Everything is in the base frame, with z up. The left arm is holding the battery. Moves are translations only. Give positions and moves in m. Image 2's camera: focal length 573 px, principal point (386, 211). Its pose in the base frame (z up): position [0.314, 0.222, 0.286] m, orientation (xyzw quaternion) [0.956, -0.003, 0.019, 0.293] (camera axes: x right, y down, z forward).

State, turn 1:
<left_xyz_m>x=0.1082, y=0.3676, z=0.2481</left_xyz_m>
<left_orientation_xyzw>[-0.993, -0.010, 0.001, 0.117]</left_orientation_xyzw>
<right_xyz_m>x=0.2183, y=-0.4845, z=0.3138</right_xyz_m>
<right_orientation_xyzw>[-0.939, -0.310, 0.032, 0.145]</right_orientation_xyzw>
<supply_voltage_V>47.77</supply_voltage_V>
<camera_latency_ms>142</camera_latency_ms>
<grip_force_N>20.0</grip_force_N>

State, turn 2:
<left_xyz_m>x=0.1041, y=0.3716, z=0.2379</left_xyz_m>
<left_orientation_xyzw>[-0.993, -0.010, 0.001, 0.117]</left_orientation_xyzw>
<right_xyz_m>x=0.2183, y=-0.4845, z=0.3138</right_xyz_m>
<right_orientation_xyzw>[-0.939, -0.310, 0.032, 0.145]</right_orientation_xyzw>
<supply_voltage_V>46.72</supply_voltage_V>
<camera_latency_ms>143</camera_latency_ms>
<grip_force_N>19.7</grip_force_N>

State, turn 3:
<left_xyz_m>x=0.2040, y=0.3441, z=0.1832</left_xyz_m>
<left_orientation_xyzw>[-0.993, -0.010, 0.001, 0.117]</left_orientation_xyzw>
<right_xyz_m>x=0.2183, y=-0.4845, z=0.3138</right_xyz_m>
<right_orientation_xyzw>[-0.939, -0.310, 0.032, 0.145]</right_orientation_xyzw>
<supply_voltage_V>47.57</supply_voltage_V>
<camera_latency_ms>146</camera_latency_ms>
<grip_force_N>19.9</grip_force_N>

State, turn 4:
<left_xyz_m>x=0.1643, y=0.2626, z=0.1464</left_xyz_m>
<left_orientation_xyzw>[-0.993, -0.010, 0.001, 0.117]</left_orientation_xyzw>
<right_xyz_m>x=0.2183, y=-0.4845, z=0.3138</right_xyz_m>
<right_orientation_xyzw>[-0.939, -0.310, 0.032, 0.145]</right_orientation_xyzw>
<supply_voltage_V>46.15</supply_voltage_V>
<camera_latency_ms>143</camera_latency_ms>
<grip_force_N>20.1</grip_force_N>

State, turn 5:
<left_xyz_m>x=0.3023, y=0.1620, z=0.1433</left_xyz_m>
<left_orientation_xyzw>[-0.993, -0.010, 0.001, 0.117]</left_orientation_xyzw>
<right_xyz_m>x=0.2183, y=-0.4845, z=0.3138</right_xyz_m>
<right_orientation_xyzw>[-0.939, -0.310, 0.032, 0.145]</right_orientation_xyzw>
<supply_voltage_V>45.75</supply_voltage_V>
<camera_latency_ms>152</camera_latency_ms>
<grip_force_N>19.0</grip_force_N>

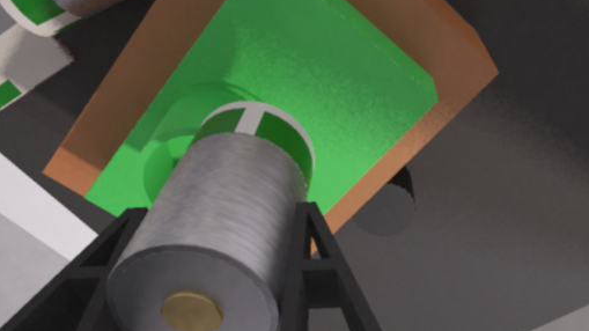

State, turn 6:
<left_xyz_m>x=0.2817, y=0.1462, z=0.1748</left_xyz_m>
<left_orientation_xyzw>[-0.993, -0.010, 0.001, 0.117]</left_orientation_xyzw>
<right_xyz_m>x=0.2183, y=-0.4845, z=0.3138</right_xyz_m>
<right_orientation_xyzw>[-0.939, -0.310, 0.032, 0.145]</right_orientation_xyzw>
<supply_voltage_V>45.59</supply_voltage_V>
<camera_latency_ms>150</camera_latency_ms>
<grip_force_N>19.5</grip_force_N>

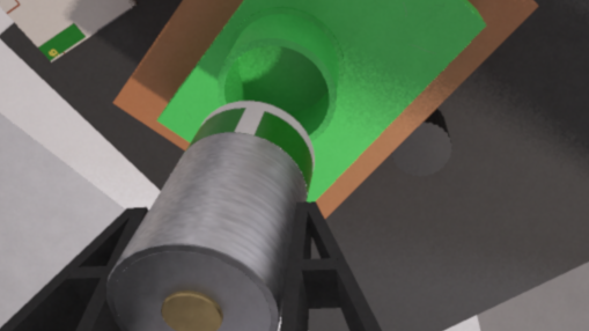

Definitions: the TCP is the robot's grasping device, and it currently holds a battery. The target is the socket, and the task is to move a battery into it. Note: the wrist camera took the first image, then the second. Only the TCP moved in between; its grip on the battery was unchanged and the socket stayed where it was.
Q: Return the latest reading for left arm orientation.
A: [-0.993, -0.010, 0.001, 0.117]

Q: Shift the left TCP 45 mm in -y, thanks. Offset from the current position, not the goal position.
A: x=0.0000, y=-0.0450, z=0.0000

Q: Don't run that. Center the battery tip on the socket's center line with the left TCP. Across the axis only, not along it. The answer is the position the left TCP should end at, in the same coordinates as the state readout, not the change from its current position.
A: x=0.2830, y=0.1468, z=0.1748
